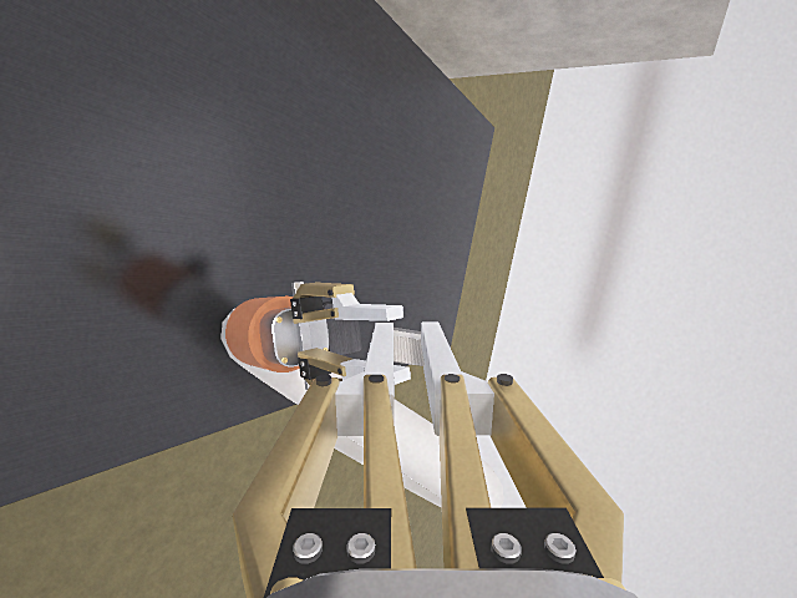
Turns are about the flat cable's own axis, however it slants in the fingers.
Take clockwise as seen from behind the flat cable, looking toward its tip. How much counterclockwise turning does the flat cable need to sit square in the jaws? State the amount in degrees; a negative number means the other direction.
10
